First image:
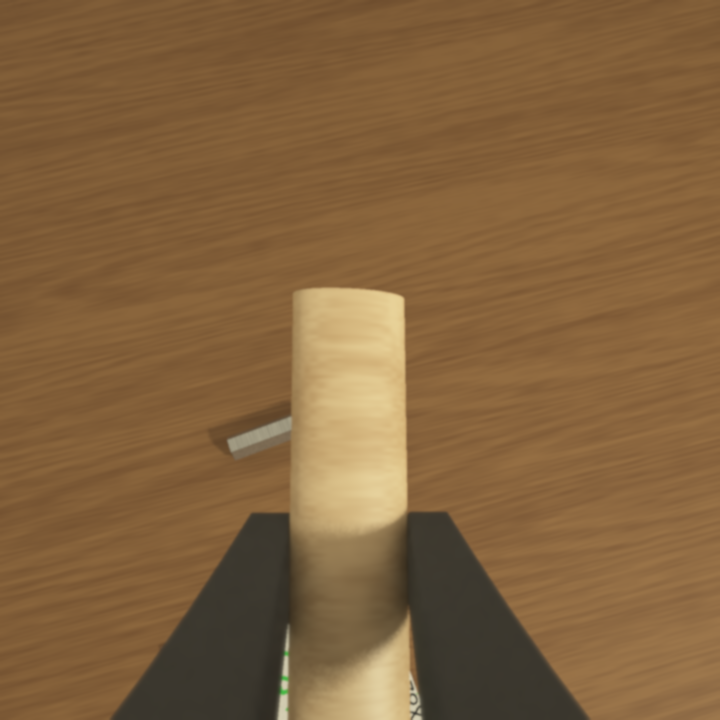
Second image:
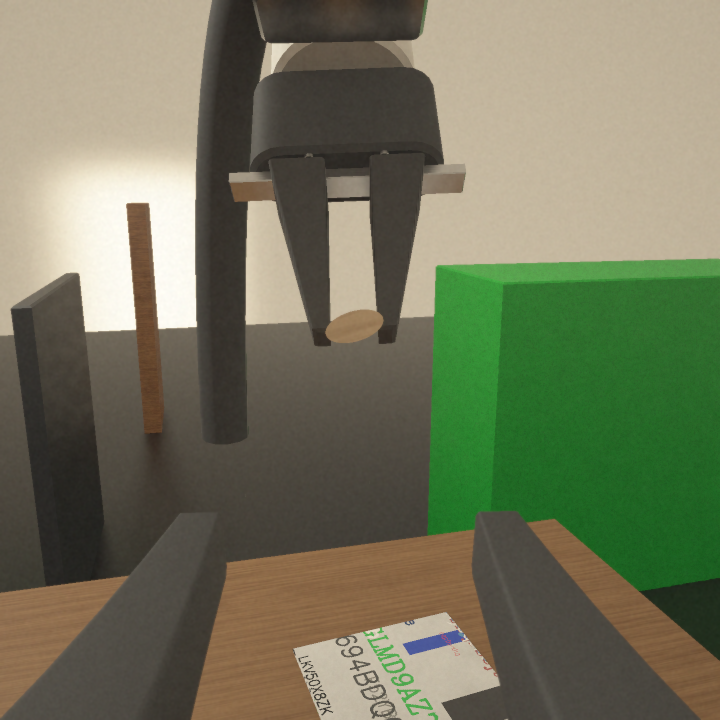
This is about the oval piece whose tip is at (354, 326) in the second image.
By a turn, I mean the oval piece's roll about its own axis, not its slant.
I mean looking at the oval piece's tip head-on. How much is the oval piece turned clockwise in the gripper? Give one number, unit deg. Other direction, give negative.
-14
